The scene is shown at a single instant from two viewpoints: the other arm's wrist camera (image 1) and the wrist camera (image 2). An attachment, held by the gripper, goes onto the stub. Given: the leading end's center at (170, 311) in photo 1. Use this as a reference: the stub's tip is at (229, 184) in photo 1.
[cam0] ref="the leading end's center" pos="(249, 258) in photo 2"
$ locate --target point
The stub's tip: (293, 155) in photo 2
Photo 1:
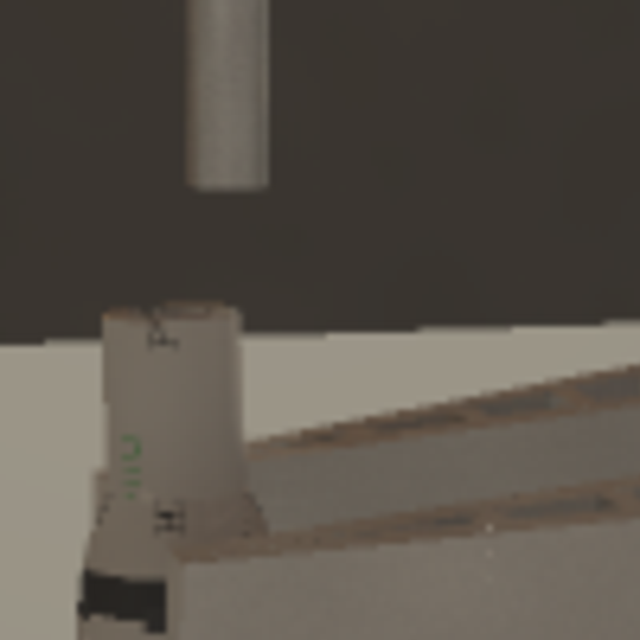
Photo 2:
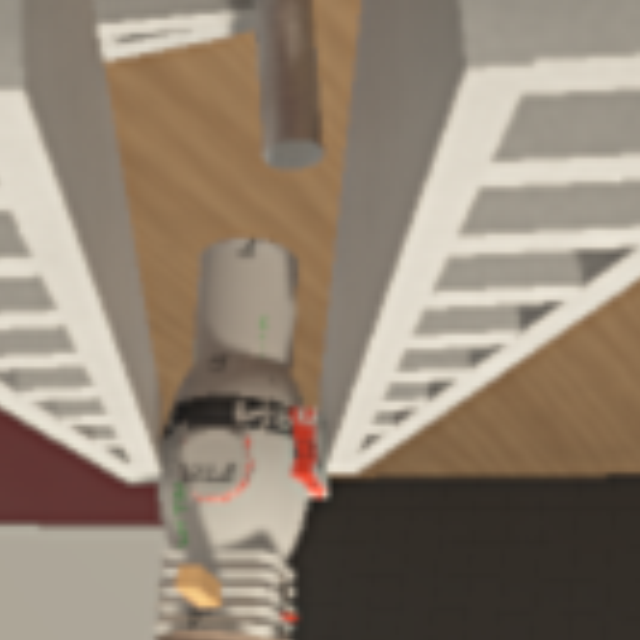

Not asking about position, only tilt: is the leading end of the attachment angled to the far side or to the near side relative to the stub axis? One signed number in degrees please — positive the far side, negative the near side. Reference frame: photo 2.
0
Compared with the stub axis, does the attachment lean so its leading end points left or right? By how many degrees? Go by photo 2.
right, 7°
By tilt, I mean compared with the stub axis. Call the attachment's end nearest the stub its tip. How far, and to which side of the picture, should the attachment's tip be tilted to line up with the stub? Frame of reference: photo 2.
7° to the left
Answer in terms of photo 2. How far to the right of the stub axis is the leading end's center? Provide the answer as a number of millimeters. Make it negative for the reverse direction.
-7
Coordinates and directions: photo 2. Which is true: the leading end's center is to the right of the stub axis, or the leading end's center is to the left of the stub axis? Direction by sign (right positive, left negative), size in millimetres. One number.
-7
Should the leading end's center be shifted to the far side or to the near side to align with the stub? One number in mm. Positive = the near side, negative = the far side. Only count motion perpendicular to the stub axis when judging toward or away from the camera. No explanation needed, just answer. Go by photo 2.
8
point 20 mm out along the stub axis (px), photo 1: (228, 386)
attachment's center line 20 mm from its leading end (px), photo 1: (178, 528)
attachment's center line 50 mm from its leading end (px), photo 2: (223, 627)
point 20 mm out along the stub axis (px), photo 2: (303, 296)
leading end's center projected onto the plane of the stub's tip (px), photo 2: (245, 186)
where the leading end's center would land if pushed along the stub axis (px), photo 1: (171, 196)
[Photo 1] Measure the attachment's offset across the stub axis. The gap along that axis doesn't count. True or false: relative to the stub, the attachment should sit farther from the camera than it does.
True
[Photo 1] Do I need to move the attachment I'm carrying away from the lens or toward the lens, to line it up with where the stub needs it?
I need to move it away from the lens.
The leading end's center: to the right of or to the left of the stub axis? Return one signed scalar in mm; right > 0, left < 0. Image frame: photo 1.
-6
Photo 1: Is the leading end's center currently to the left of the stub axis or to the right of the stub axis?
left
